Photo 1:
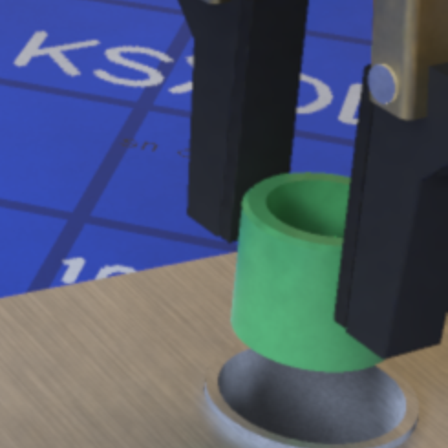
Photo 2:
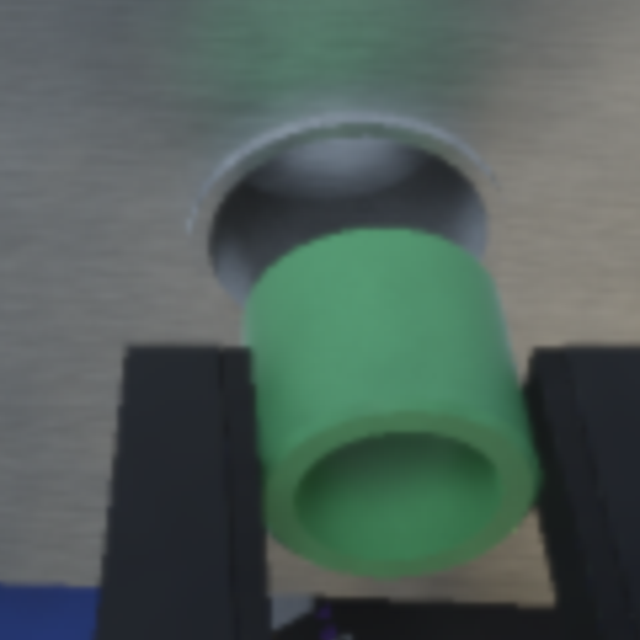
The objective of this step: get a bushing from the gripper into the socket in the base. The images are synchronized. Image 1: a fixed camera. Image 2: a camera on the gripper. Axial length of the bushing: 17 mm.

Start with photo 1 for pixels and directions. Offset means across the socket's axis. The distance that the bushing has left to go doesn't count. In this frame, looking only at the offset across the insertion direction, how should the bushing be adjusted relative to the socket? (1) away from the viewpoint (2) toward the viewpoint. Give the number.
2
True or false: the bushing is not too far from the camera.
False
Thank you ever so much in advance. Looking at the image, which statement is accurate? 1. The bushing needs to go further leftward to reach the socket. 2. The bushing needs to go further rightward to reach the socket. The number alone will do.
2
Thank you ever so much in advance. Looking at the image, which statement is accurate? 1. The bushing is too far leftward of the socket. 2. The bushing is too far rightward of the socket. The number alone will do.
1
